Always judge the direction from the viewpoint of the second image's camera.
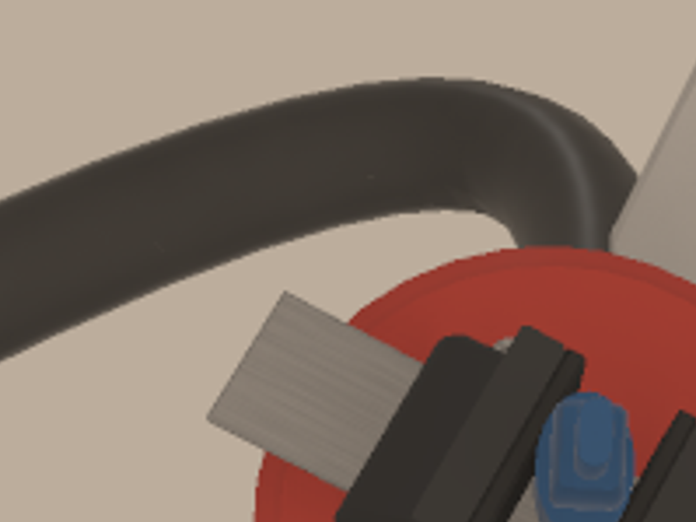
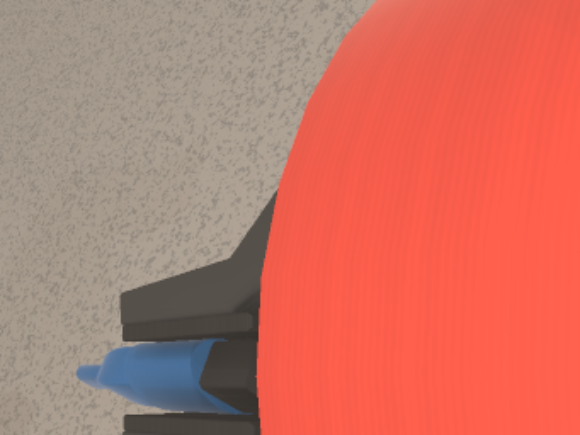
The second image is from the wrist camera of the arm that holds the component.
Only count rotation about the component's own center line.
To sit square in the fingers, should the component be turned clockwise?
no

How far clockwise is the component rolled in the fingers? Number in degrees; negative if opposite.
+25

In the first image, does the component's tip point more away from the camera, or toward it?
toward
